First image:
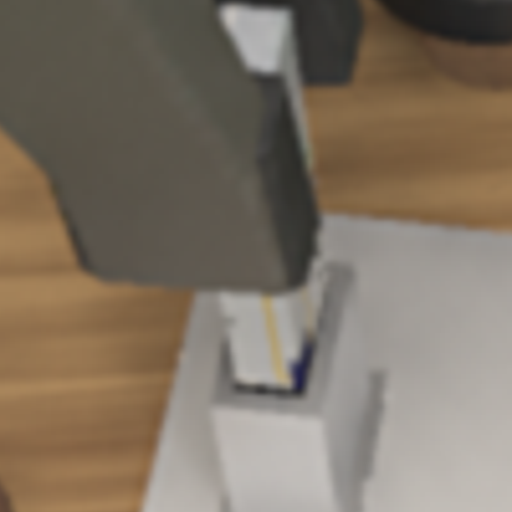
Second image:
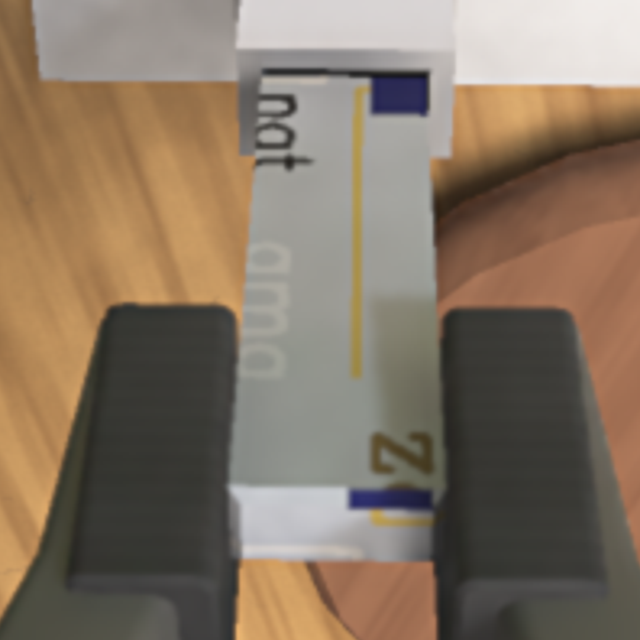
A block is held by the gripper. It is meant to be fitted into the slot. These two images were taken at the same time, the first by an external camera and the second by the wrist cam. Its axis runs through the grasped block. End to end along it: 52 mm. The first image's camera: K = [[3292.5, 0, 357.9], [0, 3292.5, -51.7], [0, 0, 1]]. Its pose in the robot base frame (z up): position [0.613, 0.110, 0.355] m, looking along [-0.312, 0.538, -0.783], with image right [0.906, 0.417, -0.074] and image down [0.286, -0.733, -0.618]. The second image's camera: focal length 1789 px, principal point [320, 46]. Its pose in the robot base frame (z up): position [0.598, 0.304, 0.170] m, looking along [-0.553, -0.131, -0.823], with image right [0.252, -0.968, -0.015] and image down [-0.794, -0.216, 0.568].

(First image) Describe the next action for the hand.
It's lined up and straight, so guide it straight in.

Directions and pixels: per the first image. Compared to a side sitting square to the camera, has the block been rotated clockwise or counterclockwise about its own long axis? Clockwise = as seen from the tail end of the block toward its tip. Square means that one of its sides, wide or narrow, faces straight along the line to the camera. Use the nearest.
clockwise
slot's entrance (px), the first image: [282, 333]
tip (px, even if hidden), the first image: [283, 331]
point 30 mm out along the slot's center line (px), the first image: [256, 187]
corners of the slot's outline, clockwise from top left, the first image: [260, 270], [330, 278], [304, 398], [233, 390]
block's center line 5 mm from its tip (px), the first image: [279, 308]
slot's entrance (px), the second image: [345, 104]
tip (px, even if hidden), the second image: [343, 104]
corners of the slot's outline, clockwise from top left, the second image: [261, 68], [430, 69], [427, 139], [262, 137]
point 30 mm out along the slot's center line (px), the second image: [344, 320]
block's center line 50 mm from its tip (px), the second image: [336, 509]
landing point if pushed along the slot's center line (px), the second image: [343, 103]
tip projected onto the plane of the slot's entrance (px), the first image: [284, 332]
